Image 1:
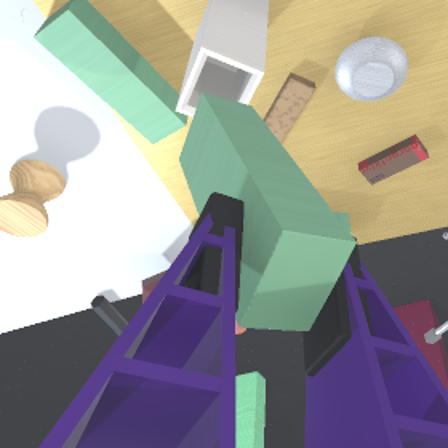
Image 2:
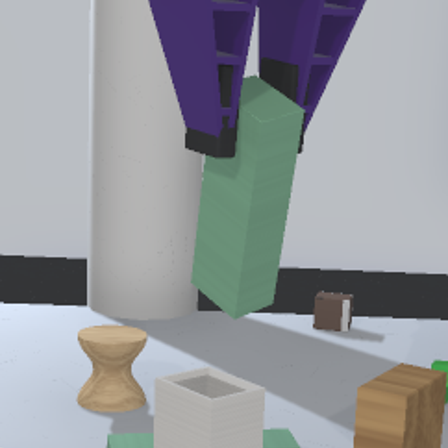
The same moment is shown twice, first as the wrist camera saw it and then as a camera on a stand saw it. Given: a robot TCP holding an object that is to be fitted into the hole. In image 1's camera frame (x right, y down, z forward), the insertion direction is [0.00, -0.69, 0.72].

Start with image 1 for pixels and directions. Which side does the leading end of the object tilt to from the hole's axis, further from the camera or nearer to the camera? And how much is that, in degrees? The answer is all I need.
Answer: further, 18 deg
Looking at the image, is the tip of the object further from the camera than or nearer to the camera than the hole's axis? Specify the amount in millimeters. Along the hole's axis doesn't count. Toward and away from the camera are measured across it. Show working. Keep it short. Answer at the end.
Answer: Image 1: leading end at [215, 132], hole at [218, 92]
Image 2: leading end at [231, 293], hole at [210, 382]
Let g be the gap along the axis, d the offset away from image 1's camera, and s the offset to the right in image 1
s ≈ 1.3 mm
In image 1 it looks 13.4 mm out along the axis: 0.57 g + 0.82 d = 13.4
In image 2 it looks 32.6 mm out along the axis: 0.95 g + 0.19 d - 0.25 s = 32.6
Solving: g = 36.5 mm, d = -9.0 mm
Answer: nearer, 9.0 mm
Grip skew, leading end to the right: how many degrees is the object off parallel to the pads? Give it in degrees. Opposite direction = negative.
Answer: -12
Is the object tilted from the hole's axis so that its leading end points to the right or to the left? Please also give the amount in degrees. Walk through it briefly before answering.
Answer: Leading end at [215, 132]
50 mm back along its center line: [257, 209]
If it were straight, that would be at [195, 249]
The difference has a component of 52.4 px to the right
At about 3.81 px/mm, that's 52.4 / 3.81 = 13.8 mm
Its back end leans asin(13.8 / 50) = 16° that way, so its leading end points to the left
Answer: left, 16 deg
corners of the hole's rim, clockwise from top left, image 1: [207, 58], [252, 76], [228, 123], [186, 107]
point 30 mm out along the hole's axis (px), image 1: [210, 140]
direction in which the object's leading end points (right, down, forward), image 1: [-0.33, -0.47, 0.82]
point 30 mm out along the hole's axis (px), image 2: [213, 305]
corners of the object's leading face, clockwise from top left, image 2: [190, 283], [229, 268], [272, 304], [234, 320]
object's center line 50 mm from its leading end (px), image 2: [247, 177]
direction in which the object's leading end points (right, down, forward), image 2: [-0.19, 0.76, 0.63]
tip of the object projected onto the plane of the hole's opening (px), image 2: [227, 388]
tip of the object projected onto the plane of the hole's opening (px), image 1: [225, 74]
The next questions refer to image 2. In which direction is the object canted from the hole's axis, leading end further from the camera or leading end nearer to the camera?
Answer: further
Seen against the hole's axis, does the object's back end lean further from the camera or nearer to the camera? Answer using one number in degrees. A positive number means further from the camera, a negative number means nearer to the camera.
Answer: -23
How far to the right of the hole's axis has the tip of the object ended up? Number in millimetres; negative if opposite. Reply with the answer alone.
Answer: 6.6
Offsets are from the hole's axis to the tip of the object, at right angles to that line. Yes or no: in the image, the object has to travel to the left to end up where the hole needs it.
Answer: Yes
